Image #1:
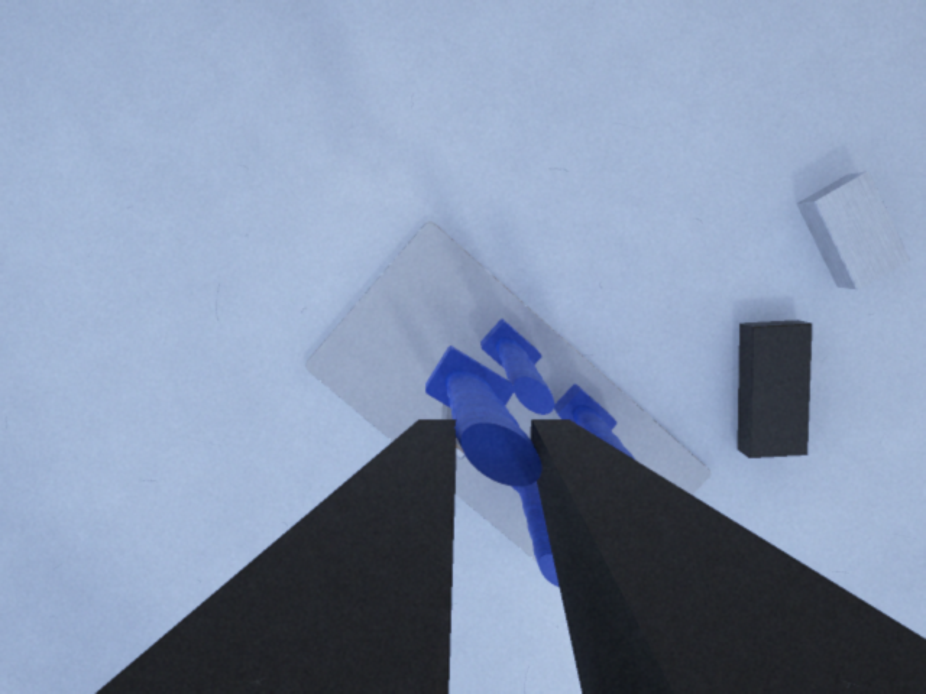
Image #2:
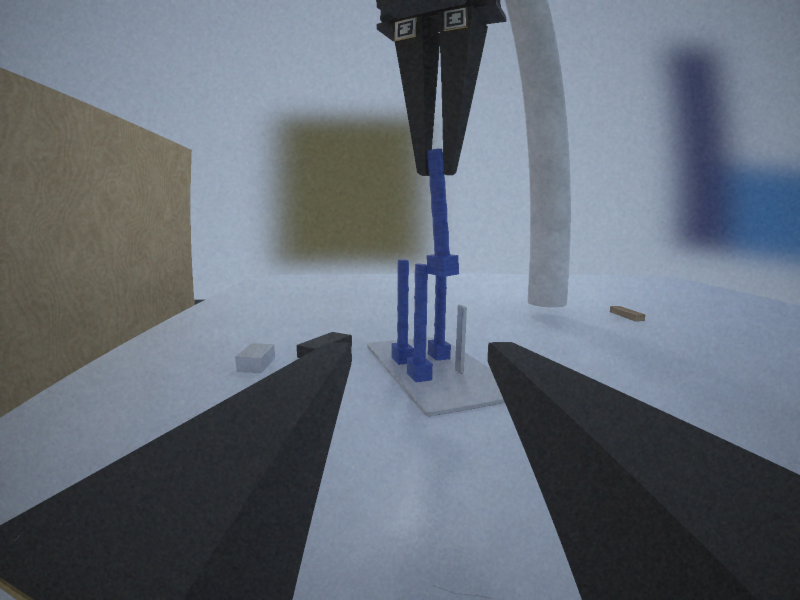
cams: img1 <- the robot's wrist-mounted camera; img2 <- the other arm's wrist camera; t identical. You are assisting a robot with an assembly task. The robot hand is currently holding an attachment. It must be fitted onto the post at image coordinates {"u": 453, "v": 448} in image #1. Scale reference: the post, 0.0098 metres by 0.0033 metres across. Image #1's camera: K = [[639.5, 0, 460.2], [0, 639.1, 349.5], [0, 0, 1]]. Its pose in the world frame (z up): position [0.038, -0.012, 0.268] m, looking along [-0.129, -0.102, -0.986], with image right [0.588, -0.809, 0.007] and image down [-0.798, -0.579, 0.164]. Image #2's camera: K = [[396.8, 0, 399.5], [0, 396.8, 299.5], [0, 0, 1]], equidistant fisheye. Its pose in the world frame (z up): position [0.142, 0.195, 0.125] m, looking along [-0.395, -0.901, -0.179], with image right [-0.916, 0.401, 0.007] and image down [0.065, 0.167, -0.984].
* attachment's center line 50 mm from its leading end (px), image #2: (438, 199)
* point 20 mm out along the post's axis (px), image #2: (463, 278)
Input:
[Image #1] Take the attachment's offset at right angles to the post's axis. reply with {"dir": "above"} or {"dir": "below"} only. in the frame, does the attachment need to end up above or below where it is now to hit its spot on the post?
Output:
{"dir": "below"}
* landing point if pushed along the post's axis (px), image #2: (442, 311)
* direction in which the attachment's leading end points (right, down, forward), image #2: [0.08, 0.97, 0.23]
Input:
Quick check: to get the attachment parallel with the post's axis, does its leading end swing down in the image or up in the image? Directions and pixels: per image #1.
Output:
up
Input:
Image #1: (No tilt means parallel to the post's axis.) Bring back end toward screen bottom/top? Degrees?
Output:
Toward screen bottom, 5°
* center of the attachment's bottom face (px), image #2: (443, 273)
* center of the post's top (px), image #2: (462, 305)
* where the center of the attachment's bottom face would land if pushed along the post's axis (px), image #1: (466, 366)
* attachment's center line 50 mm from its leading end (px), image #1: (482, 415)
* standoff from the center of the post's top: 25.7 mm
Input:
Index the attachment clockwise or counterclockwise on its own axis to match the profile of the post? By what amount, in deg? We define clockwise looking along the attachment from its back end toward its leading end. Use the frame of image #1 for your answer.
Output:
clockwise, 10°
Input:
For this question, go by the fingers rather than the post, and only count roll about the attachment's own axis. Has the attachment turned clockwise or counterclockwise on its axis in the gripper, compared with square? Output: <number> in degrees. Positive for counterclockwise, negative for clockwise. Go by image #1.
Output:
-32
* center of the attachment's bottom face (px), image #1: (467, 383)
